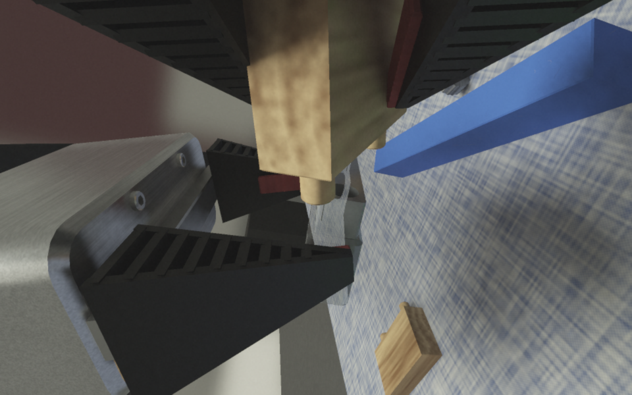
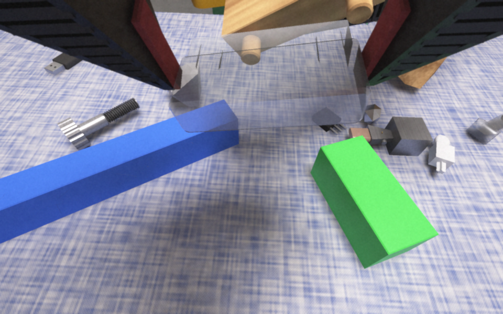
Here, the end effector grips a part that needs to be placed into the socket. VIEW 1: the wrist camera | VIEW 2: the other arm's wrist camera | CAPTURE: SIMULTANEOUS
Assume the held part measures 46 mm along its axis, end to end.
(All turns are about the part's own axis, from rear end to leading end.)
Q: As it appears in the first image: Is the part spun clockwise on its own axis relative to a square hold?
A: yes
